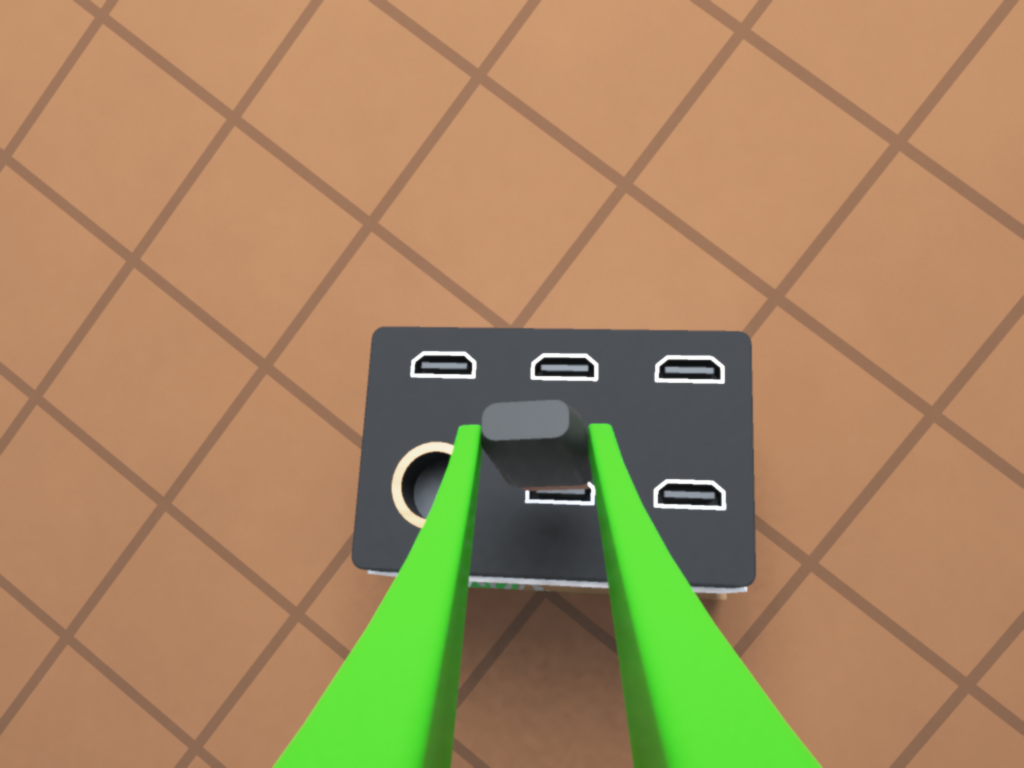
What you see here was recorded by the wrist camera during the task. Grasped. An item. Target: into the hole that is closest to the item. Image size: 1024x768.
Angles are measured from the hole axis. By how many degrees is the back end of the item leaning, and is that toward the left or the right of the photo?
6°, toward the left.

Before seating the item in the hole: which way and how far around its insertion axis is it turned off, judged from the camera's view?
counterclockwise 3°

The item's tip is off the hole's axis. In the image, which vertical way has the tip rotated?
Down

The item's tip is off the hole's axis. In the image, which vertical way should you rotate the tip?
Up

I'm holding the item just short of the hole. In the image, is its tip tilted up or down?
Down
